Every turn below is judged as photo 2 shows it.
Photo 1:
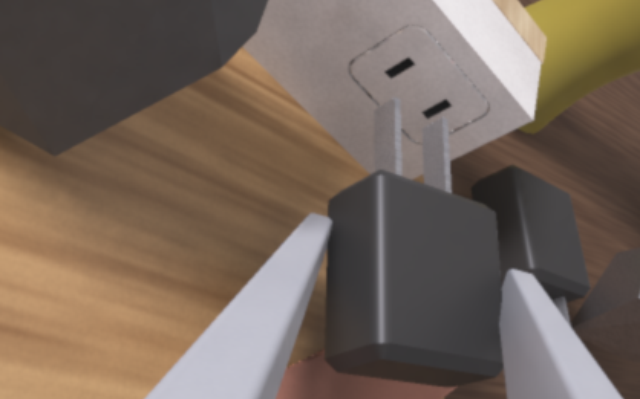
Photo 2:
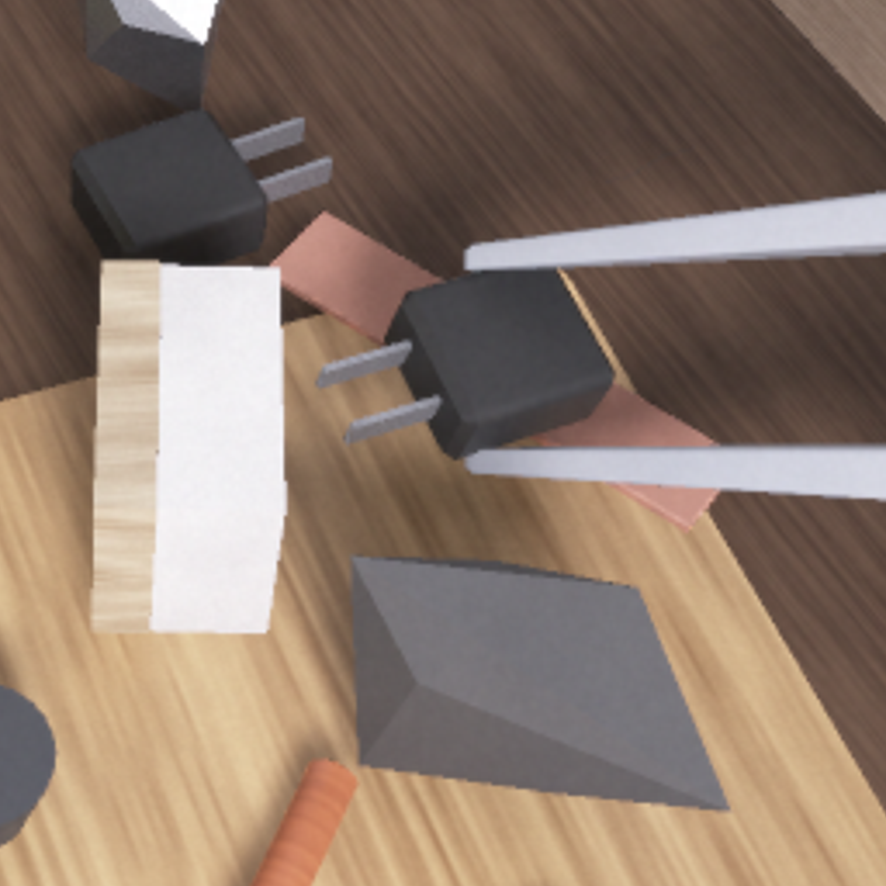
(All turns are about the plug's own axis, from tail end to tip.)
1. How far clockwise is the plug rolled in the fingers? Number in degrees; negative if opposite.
-30.8
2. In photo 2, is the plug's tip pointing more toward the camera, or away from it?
Toward
